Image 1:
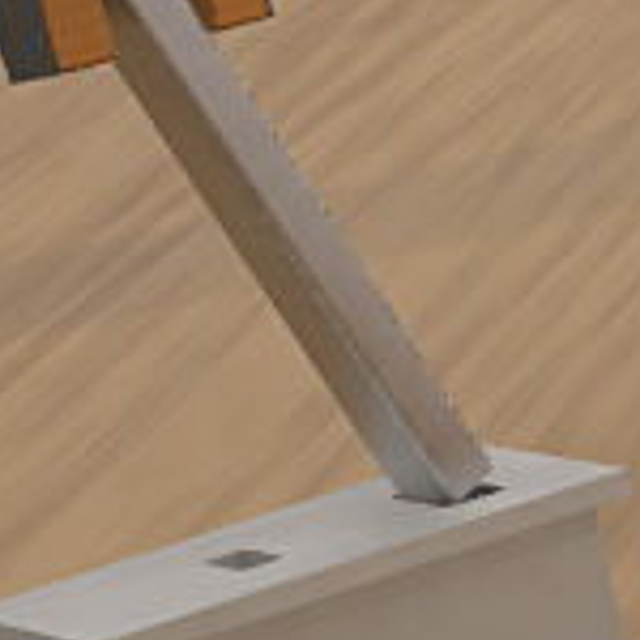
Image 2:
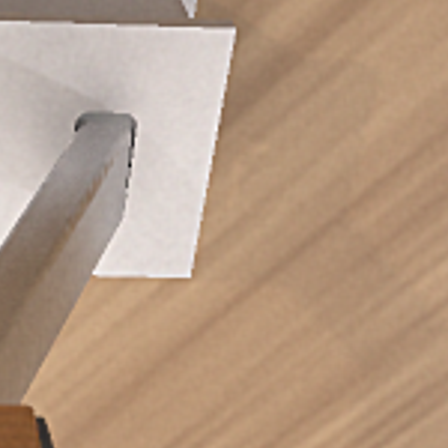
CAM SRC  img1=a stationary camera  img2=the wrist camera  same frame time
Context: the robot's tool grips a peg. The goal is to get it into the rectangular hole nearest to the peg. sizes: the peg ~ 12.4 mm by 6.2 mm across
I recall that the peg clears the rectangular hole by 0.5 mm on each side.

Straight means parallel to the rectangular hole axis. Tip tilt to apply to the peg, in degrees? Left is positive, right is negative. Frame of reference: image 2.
+21°
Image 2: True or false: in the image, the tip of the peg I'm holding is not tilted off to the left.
True
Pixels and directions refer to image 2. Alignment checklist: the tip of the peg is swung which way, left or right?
right
